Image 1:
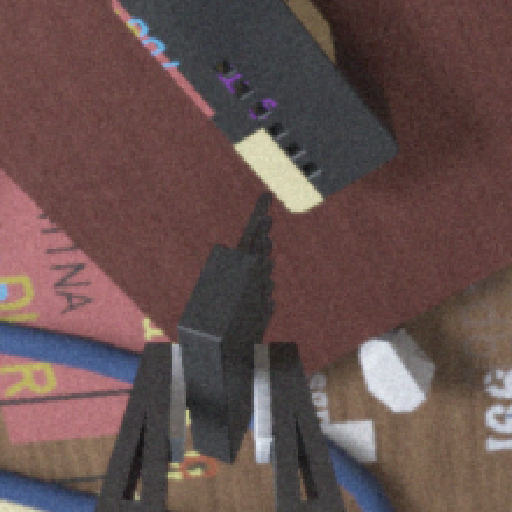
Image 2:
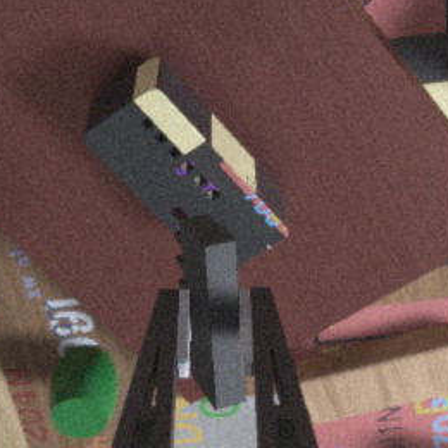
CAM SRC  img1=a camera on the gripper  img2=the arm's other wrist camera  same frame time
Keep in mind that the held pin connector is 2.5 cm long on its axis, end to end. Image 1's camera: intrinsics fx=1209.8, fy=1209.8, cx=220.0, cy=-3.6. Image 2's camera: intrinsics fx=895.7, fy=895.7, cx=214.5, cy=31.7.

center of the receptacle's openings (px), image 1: (268, 120)
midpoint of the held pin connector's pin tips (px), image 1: (269, 251)
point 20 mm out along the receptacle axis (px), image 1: (273, 188)
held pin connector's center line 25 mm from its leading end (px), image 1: (206, 400)
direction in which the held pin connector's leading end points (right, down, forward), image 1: [0.36, -0.64, 0.68]
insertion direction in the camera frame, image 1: [0.00, -0.44, 0.90]
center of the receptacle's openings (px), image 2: (180, 160)
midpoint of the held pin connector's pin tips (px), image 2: (180, 270)
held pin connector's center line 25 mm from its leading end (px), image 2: (225, 326)
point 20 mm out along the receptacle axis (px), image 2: (177, 212)
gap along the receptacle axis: 37 mm
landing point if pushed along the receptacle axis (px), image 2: (185, 164)
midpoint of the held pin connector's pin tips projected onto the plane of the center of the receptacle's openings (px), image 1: (261, 115)
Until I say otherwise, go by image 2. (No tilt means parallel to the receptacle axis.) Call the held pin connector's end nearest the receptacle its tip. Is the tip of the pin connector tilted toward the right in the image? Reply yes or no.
no
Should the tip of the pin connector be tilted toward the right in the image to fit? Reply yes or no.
yes
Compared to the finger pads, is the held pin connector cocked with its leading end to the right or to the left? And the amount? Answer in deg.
left, 21°
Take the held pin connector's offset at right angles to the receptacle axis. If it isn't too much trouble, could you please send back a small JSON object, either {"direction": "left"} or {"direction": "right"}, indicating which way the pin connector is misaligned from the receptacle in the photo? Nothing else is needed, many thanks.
{"direction": "right"}
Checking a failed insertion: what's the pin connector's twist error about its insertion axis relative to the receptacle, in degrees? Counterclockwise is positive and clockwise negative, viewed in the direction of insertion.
-37°
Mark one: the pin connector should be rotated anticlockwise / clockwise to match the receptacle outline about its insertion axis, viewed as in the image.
anticlockwise
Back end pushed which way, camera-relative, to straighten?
Away from the camera.
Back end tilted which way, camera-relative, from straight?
Toward the camera.
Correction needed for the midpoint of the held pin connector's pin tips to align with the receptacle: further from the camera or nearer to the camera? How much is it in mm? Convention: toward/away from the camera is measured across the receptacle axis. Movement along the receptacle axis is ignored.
nearer, 1 mm
